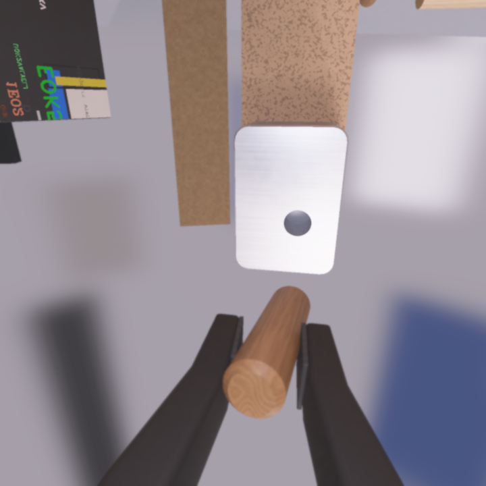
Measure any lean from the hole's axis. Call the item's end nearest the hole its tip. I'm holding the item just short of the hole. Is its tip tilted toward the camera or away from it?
Away from the camera.
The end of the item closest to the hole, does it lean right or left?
It leans right.
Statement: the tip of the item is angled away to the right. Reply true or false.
true
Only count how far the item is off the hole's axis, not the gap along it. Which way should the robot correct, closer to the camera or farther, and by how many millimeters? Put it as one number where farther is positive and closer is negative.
-9 mm
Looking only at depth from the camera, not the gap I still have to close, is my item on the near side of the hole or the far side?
It's on the far side.
